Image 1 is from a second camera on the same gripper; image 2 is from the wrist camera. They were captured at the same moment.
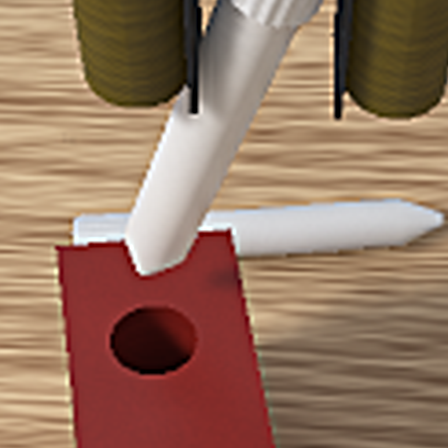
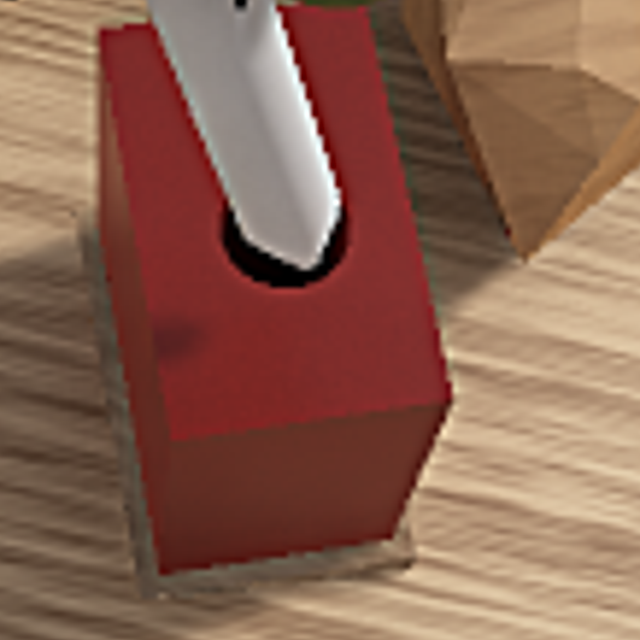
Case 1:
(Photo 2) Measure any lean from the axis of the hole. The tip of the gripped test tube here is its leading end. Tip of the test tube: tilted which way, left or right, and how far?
18° to the right

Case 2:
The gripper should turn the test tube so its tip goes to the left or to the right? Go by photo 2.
So the tip goes to the left.

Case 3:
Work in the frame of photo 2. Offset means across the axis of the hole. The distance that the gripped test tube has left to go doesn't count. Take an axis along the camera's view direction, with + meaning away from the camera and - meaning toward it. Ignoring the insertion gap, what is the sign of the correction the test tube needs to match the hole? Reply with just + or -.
+

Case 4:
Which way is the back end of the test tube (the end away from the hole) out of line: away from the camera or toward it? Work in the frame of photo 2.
Away from the camera

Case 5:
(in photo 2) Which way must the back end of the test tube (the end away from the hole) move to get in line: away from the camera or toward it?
Toward it

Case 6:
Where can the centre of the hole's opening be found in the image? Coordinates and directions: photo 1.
[153, 339]

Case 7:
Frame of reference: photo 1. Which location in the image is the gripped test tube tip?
[144, 268]

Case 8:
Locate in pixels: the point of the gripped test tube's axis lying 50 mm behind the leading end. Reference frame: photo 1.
[242, 47]

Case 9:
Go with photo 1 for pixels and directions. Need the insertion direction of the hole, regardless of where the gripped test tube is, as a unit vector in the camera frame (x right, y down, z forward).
[-0.08, 0.54, 0.84]

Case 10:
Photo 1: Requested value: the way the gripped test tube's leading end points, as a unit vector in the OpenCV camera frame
[-0.36, 0.40, 0.84]

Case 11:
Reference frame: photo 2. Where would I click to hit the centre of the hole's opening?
[284, 228]

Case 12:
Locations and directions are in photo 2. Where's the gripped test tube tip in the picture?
[306, 258]

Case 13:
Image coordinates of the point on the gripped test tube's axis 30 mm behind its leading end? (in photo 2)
[232, 60]

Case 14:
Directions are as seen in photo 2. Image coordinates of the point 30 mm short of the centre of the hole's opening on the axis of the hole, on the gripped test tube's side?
[314, 70]

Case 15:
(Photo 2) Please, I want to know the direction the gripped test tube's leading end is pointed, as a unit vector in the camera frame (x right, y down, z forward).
[0.21, 0.42, 0.88]

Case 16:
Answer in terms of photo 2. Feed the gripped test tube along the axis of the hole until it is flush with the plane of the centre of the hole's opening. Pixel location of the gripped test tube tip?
[299, 293]

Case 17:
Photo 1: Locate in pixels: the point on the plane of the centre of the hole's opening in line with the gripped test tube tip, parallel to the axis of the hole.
[147, 302]

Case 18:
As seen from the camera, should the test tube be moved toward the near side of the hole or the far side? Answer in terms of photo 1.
near

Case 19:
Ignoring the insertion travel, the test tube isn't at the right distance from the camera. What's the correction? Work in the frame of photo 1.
Bring it closer to the camera.
